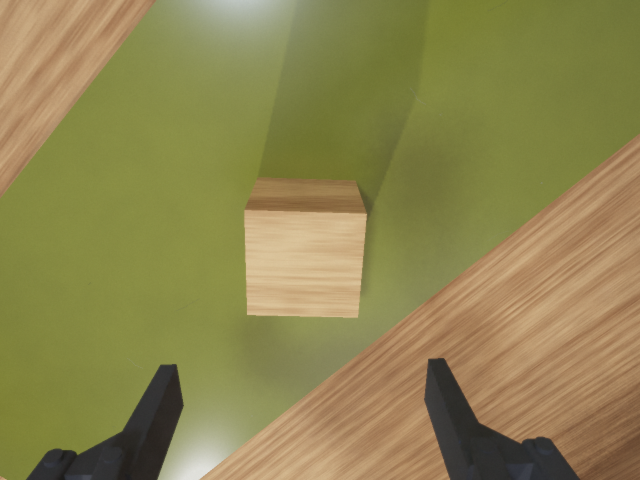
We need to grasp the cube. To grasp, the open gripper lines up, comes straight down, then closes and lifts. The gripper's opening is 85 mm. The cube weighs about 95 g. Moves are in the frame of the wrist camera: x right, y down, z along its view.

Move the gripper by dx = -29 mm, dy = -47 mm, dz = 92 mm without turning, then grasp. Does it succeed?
No

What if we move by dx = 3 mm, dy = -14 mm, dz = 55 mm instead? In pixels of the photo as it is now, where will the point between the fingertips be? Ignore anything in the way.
(313, 316)

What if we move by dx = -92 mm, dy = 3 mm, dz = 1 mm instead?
(40, 390)

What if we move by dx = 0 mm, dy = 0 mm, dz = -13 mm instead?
(302, 396)
